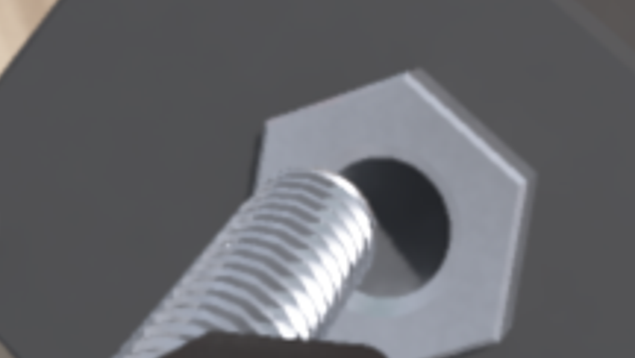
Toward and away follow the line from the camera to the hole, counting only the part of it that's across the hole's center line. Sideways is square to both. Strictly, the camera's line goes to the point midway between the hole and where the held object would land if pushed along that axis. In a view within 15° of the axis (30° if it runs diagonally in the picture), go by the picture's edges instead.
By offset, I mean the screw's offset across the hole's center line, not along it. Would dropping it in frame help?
Yes

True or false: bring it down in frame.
True

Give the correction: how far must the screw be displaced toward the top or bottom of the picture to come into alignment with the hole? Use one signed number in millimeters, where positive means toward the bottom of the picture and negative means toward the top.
+2.1 mm

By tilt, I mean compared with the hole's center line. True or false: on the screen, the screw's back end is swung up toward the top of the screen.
False

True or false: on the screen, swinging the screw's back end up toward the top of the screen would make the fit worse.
False

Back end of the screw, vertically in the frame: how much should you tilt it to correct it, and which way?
13°, up

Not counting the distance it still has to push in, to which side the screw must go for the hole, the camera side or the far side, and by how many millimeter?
To the far side, 2.4 mm.

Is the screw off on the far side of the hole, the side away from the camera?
No
